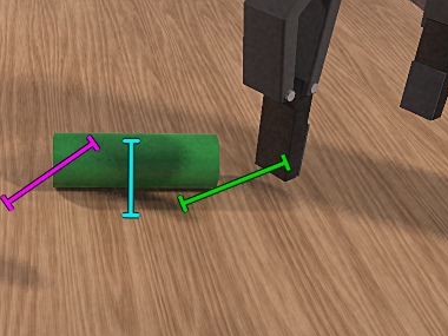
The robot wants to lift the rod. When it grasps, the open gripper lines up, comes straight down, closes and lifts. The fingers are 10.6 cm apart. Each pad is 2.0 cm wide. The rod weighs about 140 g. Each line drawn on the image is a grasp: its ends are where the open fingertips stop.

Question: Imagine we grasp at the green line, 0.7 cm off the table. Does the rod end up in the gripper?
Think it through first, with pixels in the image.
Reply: Open fingertips: (182, 203) and (285, 162)
Way in: clear.
The fingers overlap it by 3.2 cm from their tips.
They only catch its edge, so the first finger pushes it aside.
Answer: No.
